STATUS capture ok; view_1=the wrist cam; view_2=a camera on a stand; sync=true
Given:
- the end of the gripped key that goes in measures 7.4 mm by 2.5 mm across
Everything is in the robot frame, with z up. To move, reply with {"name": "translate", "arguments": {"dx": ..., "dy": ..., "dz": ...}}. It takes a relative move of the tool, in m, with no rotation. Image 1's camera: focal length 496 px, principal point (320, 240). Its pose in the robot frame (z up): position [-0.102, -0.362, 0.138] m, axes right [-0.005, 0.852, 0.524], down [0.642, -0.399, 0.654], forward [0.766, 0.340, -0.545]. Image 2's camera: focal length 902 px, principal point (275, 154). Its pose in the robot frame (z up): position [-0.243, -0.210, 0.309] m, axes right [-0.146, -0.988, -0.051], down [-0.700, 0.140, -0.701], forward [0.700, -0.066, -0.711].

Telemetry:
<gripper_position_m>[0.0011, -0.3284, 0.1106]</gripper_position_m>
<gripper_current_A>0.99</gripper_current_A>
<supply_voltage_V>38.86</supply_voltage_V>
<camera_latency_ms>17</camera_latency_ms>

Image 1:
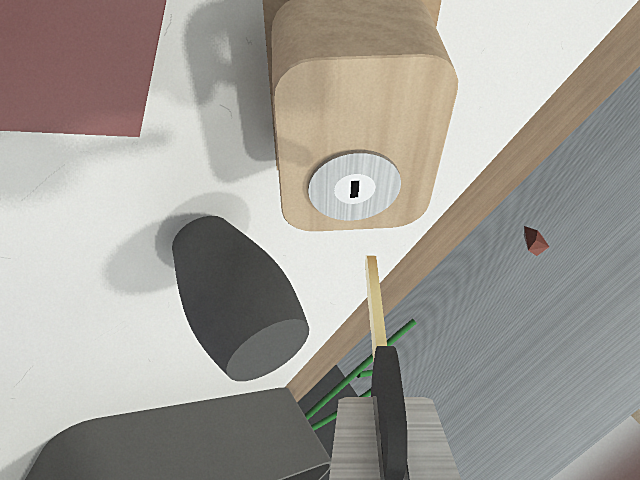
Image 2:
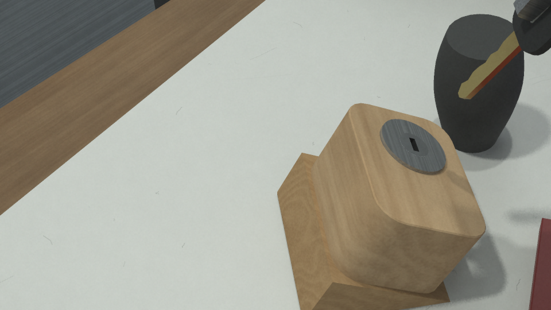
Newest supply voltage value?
38.86 V
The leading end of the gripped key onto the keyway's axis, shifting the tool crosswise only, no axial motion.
{"name": "translate", "arguments": {"dx": 0.0058, "dy": 0.0000, "dz": 0.0000}}
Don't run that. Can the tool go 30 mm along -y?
{"name": "translate", "arguments": {"dx": 0.0000, "dy": -0.0300, "dz": 0.0000}}
